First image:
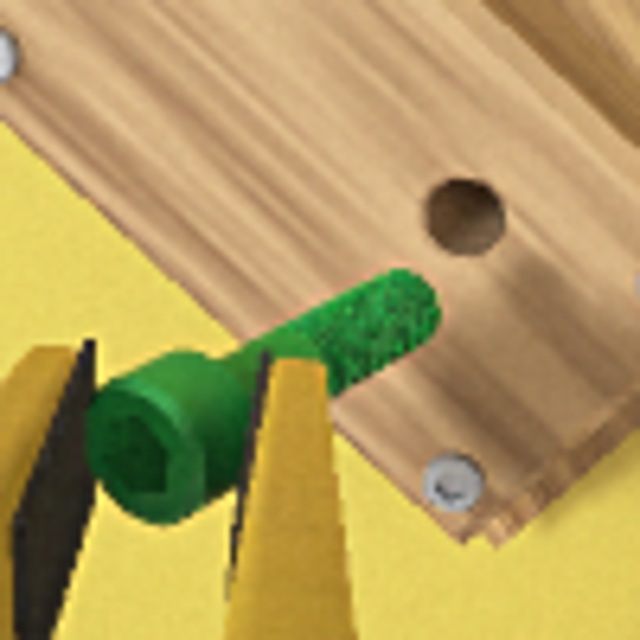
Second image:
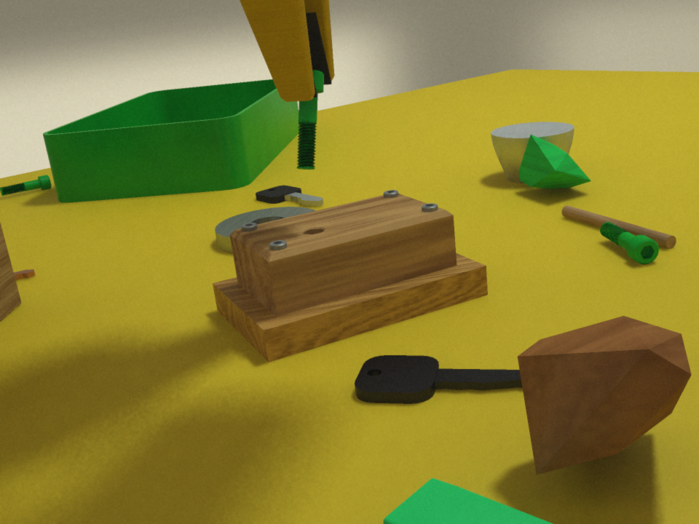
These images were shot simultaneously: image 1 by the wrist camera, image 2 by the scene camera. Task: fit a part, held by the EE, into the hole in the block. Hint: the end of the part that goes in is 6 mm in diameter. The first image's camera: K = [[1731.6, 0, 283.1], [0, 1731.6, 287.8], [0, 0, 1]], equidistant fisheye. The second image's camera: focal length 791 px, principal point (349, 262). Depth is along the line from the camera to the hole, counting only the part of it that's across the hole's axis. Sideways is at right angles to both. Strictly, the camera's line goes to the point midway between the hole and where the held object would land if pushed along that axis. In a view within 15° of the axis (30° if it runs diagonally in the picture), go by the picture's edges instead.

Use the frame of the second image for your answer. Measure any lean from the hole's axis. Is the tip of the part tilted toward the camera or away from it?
toward
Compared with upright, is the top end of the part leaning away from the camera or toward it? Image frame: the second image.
away
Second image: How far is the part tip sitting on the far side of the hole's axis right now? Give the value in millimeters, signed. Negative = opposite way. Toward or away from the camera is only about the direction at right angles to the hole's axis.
+0.4
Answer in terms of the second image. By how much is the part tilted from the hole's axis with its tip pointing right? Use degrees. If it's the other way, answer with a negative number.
-9
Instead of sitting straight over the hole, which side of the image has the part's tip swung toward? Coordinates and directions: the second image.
Left
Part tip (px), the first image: (406, 306)
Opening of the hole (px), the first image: (464, 219)
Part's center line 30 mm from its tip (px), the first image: (137, 455)
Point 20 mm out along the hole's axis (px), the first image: (413, 306)
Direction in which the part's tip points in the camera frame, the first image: [0.57, -0.28, 0.77]
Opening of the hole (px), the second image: (313, 230)
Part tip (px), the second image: (305, 168)
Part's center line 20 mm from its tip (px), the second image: (308, 104)
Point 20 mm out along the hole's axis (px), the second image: (305, 169)
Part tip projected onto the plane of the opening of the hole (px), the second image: (313, 230)
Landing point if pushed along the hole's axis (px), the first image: (459, 219)
